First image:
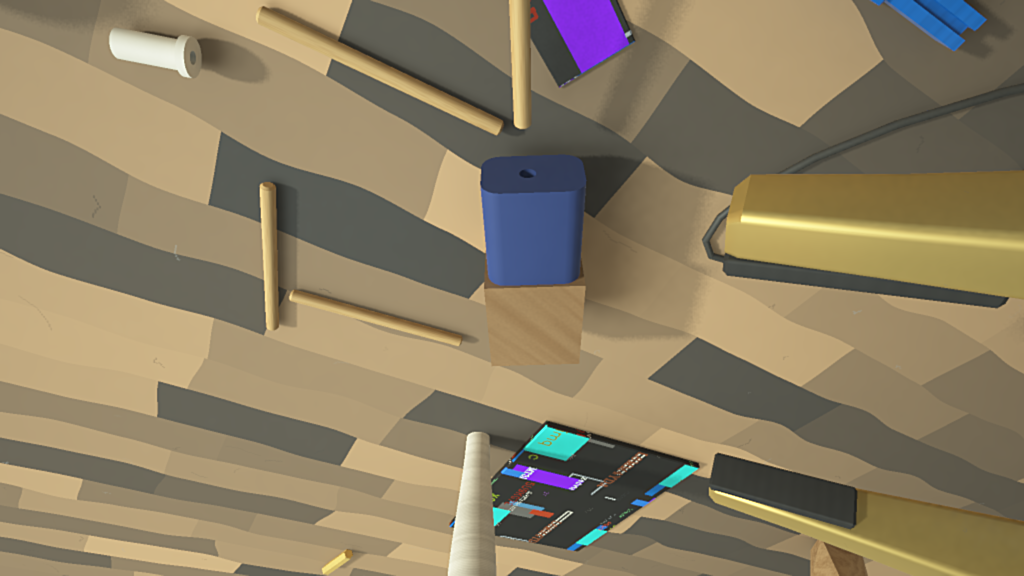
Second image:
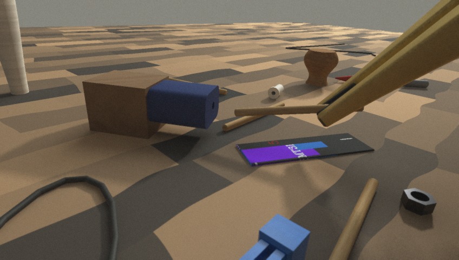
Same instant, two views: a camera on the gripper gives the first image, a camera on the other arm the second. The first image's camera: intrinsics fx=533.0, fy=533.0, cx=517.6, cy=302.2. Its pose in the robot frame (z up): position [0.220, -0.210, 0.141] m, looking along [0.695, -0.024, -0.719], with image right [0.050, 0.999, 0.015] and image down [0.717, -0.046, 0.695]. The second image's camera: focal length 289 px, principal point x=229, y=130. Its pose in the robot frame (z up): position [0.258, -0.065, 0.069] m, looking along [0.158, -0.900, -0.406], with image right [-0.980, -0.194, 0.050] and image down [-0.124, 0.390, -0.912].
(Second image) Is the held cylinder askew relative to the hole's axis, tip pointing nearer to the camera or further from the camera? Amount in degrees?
Further, 3°
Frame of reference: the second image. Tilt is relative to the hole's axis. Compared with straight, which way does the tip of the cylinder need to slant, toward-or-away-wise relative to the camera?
Toward the camera
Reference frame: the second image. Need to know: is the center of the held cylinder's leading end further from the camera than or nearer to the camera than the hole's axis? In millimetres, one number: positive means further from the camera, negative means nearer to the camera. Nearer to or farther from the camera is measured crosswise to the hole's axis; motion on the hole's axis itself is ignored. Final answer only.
1.8
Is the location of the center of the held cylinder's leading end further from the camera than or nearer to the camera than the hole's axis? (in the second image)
Further
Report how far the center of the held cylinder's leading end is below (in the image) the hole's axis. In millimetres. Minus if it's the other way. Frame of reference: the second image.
2.2
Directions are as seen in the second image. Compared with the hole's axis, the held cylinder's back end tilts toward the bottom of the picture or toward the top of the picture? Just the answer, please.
Up
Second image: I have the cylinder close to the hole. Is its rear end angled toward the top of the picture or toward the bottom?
Top
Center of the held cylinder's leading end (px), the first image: x=522, y=125
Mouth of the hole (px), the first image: x=527, y=173
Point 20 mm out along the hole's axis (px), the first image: x=526, y=98
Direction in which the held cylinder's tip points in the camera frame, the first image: [0.03, 0.59, 0.81]
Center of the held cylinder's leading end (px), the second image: x=235, y=112
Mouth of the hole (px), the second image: x=213, y=105
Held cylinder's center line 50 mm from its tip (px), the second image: x=333, y=108
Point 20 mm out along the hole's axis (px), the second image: x=249, y=110
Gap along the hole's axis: 12.0 mm
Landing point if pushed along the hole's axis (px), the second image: x=213, y=109
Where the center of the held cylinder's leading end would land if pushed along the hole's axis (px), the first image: x=523, y=168
